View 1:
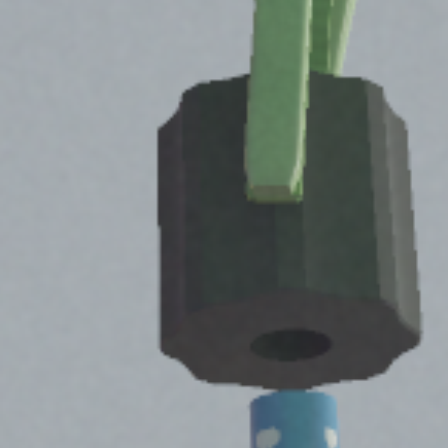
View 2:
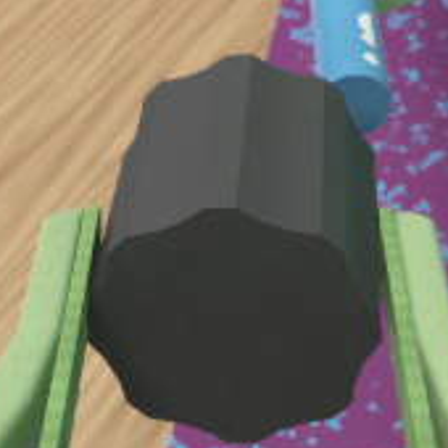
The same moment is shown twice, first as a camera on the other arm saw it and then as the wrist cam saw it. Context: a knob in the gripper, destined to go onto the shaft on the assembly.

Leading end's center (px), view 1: (291, 345)
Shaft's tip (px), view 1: (292, 403)
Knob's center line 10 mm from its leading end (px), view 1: (287, 252)
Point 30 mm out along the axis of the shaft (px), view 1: (279, 99)
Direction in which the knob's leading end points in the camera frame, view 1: [0.05, 0.91, -0.42]
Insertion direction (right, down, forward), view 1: [0.05, 0.93, -0.36]
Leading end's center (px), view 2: (249, 161)
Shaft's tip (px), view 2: (355, 105)
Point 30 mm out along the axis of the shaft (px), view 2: (381, 302)
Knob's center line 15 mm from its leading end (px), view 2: (238, 261)
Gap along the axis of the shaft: 9.3 mm
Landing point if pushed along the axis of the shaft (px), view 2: (248, 108)
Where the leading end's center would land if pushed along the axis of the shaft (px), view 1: (295, 438)
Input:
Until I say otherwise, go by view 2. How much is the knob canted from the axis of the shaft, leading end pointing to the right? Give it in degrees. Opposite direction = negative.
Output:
3.7
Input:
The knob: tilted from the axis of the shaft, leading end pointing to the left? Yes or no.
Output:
No
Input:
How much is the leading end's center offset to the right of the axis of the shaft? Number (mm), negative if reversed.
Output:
-11.4
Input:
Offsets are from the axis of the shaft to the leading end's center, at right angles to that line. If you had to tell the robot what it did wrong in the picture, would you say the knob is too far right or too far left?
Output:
I'd say it's too far left.
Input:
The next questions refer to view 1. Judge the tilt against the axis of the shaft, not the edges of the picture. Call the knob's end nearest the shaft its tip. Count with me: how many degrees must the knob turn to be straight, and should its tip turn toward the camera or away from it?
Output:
3.7 degrees, away from the camera.
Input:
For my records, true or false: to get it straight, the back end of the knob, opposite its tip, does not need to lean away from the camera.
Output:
True
